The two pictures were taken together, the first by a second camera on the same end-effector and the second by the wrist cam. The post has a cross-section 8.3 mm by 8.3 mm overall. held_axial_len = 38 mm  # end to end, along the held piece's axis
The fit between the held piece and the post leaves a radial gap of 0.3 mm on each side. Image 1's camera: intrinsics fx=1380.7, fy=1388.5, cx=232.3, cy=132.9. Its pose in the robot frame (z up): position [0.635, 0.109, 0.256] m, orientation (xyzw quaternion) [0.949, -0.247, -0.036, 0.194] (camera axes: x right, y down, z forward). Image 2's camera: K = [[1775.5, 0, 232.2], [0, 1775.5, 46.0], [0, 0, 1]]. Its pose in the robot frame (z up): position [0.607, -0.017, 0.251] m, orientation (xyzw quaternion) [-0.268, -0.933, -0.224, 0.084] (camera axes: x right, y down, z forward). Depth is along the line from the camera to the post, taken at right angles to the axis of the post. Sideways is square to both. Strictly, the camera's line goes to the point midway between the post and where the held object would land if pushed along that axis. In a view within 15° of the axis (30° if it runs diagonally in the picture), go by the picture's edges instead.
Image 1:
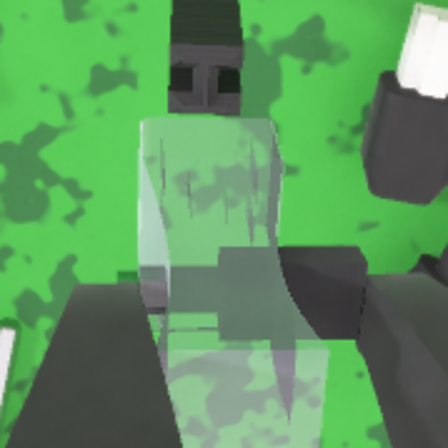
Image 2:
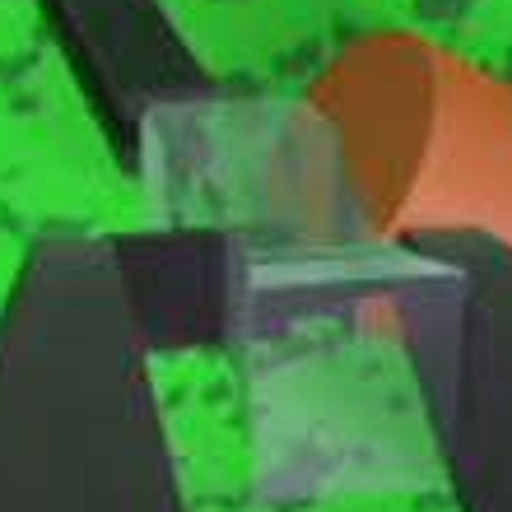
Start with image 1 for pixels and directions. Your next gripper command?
Tilt the held piece's tail end 3 degrees left and 7 degrees toward the camera, pivoting on its leading end. Move the held piece 3.8 mm toward the camera. Then push it straight on.
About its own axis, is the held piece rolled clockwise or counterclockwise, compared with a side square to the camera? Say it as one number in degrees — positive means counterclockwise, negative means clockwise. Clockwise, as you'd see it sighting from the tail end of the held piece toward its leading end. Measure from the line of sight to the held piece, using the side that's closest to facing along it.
-9
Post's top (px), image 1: (205, 85)
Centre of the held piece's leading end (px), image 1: (204, 174)
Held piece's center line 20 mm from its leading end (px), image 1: (219, 289)
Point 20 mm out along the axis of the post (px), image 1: (207, 158)
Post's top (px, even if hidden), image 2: (174, 140)
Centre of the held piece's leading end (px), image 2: (223, 177)
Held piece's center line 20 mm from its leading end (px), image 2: (284, 273)
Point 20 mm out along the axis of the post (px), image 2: (236, 245)
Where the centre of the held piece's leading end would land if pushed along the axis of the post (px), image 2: (176, 101)
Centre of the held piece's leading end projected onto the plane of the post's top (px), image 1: (203, 117)
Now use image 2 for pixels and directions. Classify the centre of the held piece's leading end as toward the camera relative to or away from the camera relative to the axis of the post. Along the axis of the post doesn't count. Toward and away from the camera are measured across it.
Toward
